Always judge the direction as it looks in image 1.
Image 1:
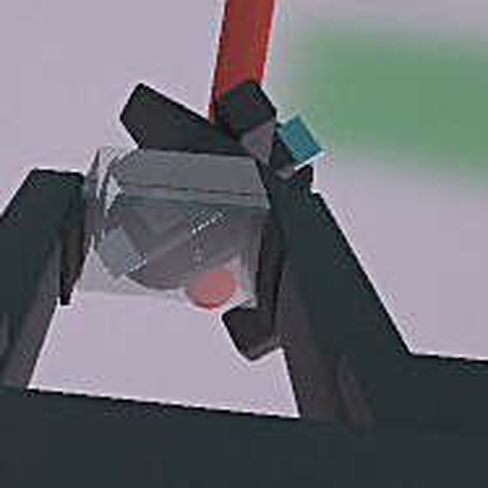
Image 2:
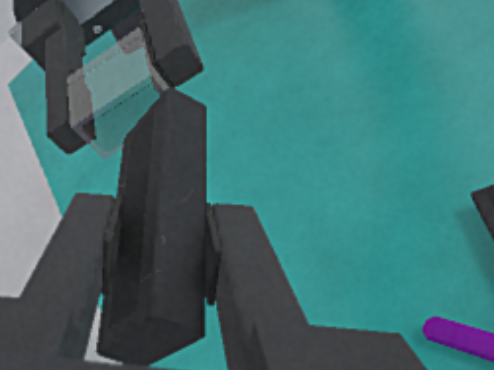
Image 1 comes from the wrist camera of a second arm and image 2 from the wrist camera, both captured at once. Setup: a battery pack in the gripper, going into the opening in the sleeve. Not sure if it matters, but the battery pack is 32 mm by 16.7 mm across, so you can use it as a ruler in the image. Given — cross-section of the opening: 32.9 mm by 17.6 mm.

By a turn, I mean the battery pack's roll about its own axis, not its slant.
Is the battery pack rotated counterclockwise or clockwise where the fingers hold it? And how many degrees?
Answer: 30 degrees counterclockwise

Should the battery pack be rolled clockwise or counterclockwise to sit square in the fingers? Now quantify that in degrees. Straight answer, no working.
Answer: 30 degrees clockwise
